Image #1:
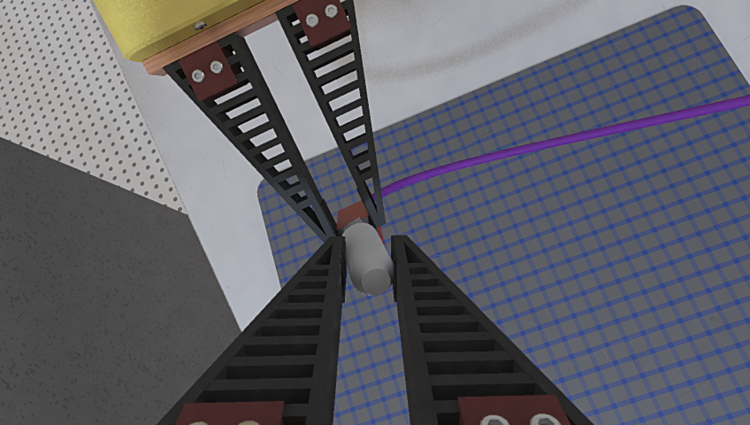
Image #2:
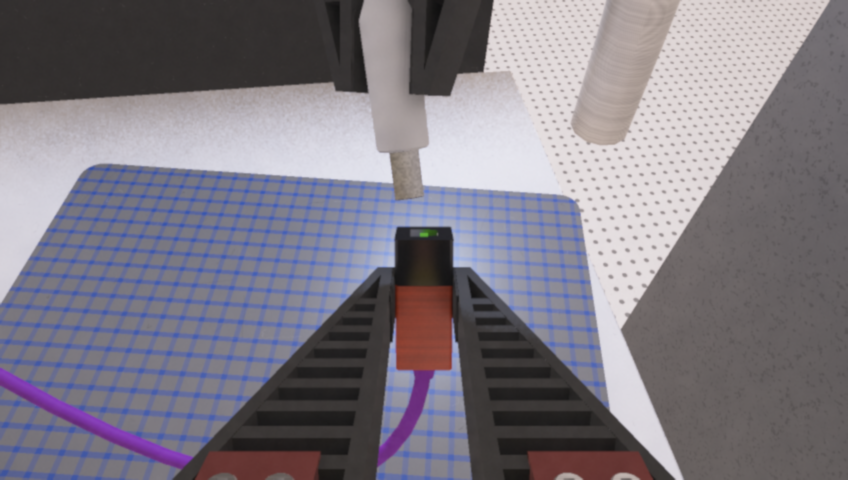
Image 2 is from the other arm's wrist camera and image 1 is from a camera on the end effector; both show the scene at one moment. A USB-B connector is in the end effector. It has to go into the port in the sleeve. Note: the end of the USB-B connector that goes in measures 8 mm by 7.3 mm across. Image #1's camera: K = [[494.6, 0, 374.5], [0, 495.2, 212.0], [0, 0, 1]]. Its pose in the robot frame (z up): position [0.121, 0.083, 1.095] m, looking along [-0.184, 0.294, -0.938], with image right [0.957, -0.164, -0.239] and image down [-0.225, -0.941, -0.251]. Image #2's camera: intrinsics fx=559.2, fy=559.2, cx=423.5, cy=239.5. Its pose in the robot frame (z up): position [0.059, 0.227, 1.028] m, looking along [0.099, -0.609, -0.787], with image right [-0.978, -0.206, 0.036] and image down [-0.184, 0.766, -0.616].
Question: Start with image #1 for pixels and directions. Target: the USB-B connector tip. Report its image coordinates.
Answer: [356, 230]

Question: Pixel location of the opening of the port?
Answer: [361, 251]

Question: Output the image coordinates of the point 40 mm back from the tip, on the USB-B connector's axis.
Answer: [371, 270]

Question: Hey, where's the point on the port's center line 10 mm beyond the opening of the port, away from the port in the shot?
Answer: [362, 262]

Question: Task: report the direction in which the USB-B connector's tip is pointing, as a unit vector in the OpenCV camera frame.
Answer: [-0.15, -0.26, 0.95]

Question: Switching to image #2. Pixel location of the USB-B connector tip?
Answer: [409, 196]

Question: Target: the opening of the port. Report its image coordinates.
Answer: [423, 232]

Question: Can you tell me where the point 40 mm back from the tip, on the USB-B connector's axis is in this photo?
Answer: [388, 30]

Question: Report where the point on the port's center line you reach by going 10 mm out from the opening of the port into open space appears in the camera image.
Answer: [423, 198]

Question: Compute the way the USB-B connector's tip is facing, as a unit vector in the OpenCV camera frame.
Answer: [0.12, 0.96, 0.26]

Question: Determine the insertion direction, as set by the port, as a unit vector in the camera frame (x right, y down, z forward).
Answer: [0.00, 0.97, 0.24]

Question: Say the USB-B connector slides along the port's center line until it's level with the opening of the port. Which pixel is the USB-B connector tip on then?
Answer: [409, 245]

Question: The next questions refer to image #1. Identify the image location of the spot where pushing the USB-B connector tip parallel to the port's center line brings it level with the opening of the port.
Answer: [355, 218]

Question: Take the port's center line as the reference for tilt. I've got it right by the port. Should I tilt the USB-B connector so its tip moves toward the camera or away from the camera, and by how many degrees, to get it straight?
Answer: Tip toward the camera, 3°

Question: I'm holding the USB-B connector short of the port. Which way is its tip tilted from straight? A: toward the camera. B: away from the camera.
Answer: B

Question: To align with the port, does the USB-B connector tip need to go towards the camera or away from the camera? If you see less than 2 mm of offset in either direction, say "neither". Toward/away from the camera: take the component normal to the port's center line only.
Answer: Away

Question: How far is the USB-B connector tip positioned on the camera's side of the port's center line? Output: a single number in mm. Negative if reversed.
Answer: 14

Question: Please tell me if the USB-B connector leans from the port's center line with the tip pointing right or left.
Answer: Left

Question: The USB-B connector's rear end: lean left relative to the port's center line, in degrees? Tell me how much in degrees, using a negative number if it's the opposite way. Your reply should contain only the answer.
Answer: -6

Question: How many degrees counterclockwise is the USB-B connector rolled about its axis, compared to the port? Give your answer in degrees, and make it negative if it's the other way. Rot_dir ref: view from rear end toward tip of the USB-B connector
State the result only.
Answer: 4

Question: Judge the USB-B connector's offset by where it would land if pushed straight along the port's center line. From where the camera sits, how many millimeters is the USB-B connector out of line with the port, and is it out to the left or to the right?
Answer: 2 mm, to the left

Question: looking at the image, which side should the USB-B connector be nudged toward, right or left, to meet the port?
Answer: right
